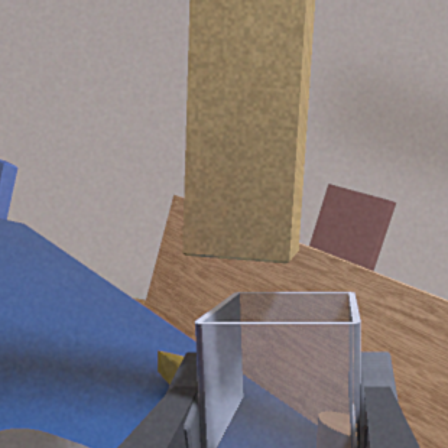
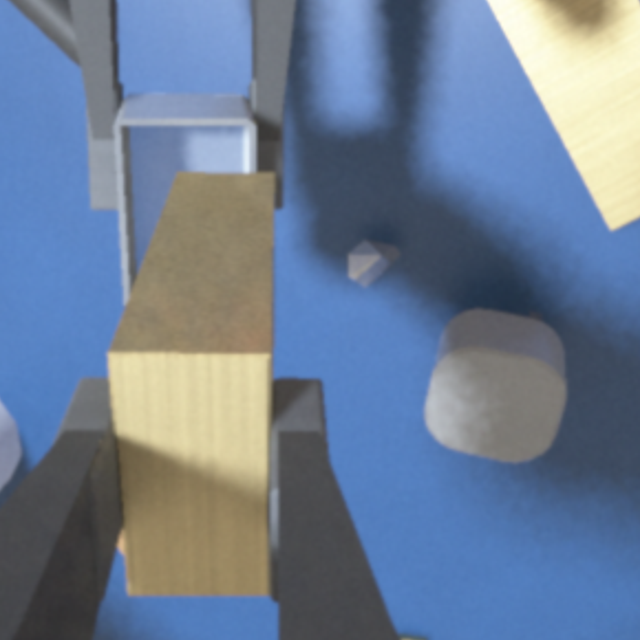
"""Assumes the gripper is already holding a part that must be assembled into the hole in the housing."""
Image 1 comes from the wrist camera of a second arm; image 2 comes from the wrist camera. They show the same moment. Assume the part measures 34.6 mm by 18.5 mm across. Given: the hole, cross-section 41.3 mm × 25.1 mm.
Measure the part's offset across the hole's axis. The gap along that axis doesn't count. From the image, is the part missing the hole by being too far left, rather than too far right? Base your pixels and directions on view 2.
No

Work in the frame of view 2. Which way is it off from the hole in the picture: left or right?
Right

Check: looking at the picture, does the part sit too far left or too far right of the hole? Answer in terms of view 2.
Too far right

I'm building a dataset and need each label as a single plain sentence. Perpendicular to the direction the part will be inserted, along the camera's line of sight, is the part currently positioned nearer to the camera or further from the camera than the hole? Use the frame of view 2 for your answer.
It is positioned further from the camera.

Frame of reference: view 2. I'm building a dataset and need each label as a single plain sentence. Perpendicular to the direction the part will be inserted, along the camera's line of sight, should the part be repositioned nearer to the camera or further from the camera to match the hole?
It should be repositioned nearer to the camera.

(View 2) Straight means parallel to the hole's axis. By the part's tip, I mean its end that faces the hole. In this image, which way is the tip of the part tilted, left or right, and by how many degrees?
Right, 5 degrees

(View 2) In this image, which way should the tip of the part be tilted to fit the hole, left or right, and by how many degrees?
Left, 5 degrees
